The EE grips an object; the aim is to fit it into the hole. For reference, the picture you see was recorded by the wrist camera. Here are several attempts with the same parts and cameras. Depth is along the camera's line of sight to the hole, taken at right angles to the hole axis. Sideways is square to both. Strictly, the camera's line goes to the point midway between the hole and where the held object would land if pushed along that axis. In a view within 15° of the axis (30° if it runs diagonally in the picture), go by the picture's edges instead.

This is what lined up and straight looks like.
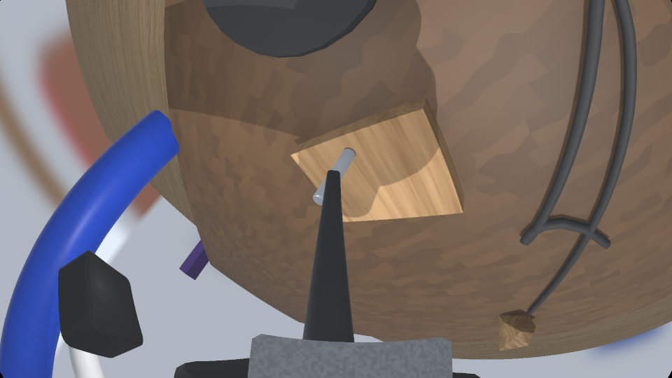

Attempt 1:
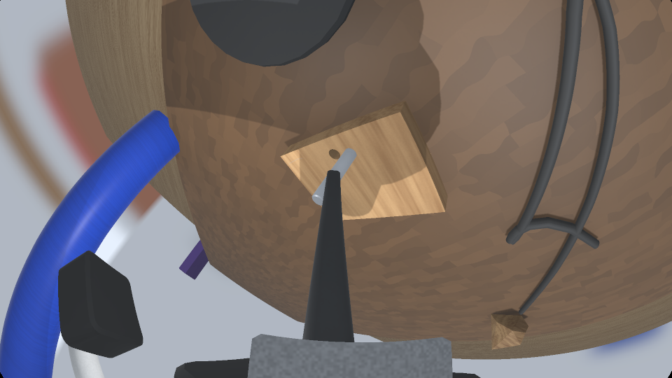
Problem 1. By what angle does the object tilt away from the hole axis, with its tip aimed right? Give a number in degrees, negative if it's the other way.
2
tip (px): (351, 152)
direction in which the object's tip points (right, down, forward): [0.45, -0.68, 0.57]

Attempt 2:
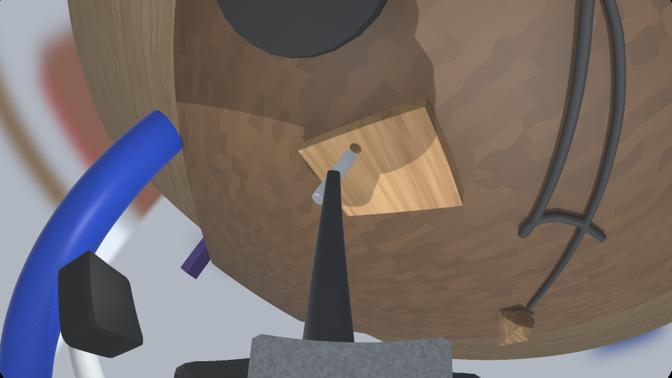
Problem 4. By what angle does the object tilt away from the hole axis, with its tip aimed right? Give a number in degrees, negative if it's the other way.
3
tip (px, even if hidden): (350, 155)
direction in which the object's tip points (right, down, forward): [0.45, -0.64, 0.62]

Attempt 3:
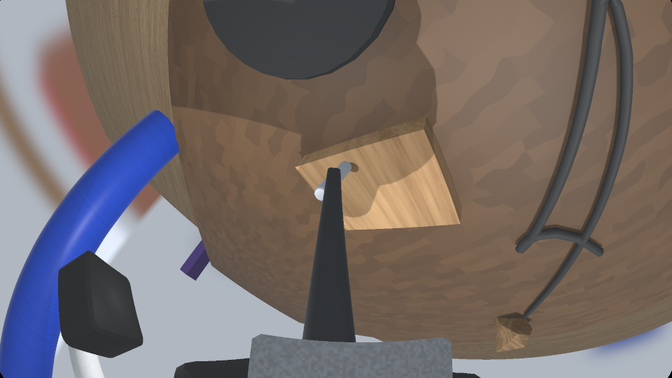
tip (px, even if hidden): (346, 166)
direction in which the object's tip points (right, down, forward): [0.35, -0.42, 0.84]

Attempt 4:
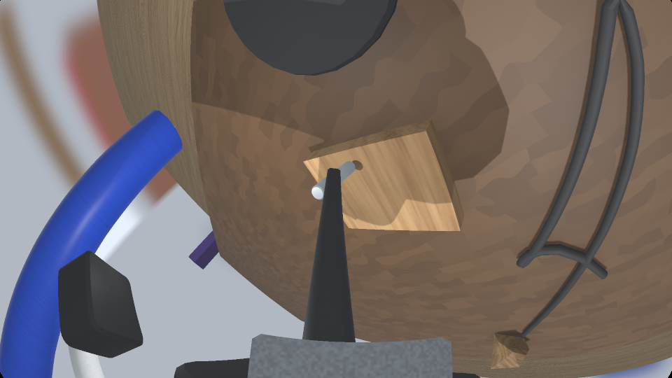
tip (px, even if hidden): (350, 166)
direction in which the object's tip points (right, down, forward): [0.45, -0.39, 0.80]

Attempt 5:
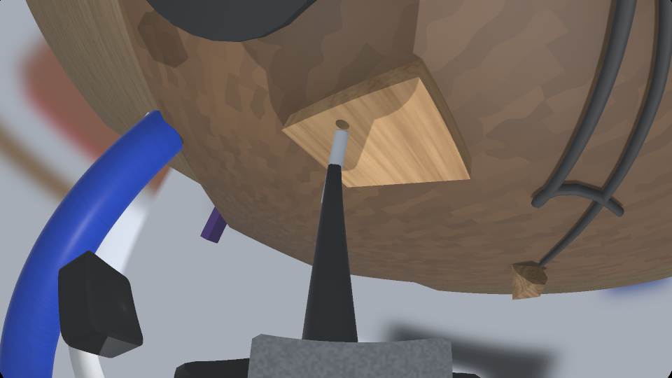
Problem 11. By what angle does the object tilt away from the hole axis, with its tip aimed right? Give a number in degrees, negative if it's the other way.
-13
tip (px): (342, 131)
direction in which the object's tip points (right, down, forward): [0.19, -0.98, 0.01]

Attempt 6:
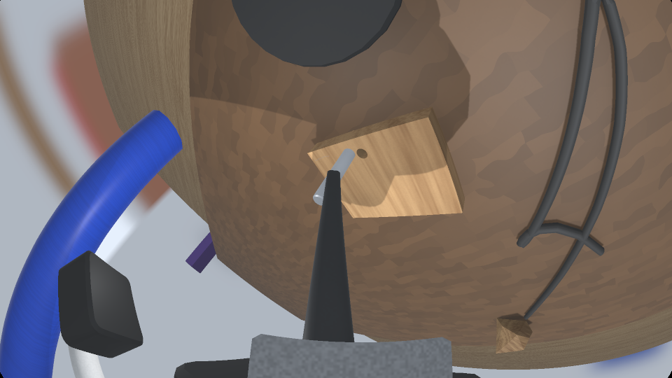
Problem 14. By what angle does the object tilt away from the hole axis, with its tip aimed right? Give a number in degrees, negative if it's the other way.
-3
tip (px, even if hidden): (349, 153)
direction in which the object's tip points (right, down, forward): [0.42, -0.68, 0.60]

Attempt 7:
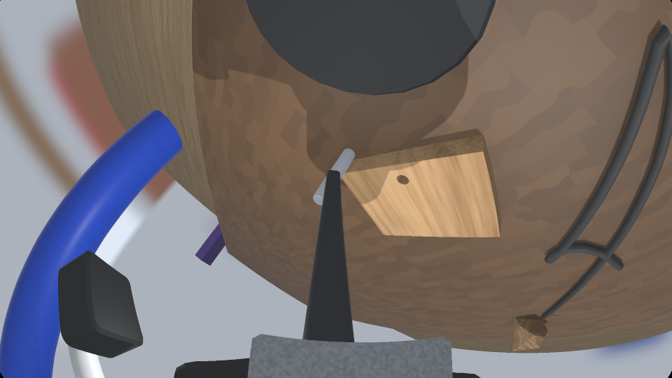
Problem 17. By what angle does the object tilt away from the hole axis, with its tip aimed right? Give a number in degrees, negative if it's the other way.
-2
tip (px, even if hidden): (349, 153)
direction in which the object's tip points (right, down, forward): [0.42, -0.68, 0.60]
